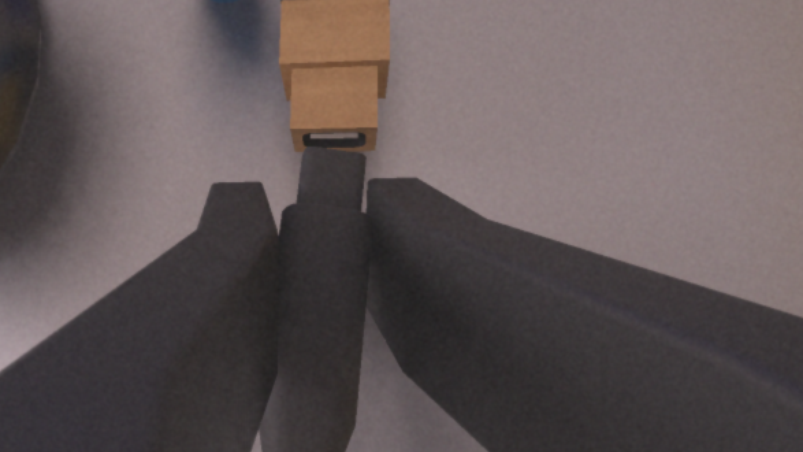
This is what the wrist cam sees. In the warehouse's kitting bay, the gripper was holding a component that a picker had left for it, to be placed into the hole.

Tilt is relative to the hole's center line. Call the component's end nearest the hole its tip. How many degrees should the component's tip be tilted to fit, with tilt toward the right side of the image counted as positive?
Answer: -5°

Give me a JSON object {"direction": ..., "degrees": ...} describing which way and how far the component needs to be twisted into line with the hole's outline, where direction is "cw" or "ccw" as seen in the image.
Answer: {"direction": "ccw", "degrees": 11}

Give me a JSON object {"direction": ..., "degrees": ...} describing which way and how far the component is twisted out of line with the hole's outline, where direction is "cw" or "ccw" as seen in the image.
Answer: {"direction": "cw", "degrees": 11}

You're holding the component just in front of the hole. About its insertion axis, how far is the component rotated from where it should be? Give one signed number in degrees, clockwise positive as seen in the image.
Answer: +11°

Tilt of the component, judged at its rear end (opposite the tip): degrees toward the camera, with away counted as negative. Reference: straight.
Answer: 2°

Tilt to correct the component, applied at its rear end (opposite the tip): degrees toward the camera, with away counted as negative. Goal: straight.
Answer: -2°

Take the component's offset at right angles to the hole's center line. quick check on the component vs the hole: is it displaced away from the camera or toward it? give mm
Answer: toward the camera, 5.0 mm

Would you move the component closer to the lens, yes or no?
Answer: No
